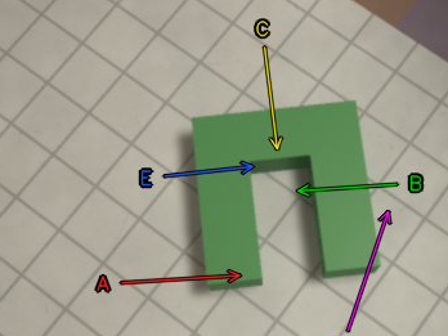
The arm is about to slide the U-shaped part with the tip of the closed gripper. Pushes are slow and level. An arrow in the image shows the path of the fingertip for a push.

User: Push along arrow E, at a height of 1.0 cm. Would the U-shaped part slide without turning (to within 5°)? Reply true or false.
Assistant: false
